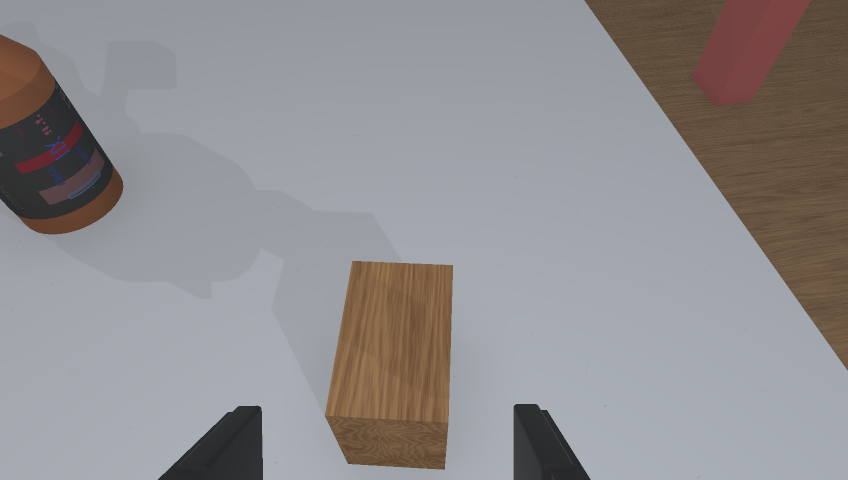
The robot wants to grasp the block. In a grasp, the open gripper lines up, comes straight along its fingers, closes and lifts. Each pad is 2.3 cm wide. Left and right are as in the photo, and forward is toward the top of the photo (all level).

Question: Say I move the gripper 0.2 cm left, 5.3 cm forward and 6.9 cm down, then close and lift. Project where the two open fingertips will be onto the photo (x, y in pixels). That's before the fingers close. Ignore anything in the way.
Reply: (321, 372) and (477, 371)

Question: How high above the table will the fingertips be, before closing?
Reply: 3.6 cm

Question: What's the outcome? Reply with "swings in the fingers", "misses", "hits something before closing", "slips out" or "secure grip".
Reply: secure grip

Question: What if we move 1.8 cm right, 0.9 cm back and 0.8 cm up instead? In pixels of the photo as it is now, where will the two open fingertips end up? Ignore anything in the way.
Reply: (316, 477) and (589, 476)

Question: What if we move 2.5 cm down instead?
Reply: (283, 472) and (503, 471)

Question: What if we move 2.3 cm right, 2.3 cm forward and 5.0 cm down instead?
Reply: (367, 423) and (550, 422)
